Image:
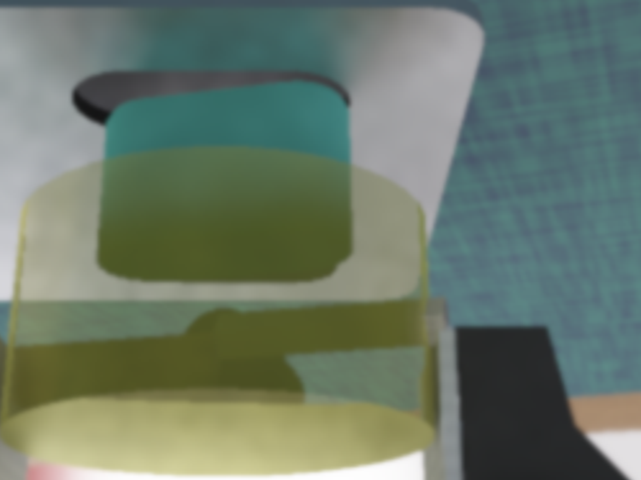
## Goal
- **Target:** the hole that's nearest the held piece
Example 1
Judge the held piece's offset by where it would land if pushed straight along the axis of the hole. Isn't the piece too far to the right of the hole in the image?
Yes
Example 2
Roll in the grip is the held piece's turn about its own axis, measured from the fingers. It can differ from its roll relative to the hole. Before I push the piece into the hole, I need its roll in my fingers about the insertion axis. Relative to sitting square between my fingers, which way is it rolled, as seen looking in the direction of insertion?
Counterclockwise
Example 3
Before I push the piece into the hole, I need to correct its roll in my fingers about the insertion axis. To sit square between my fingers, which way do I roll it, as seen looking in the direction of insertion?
Clockwise
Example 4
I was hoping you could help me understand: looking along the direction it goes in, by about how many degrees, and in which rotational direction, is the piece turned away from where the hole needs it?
13° counterclockwise
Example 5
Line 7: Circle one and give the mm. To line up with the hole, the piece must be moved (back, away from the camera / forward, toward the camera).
Forward, toward the camera, 1.9 mm
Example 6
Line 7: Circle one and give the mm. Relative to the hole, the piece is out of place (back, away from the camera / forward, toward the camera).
Back, away from the camera, 1.9 mm
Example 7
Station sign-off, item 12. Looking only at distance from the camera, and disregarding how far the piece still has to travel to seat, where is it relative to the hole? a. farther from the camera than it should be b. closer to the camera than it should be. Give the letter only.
a
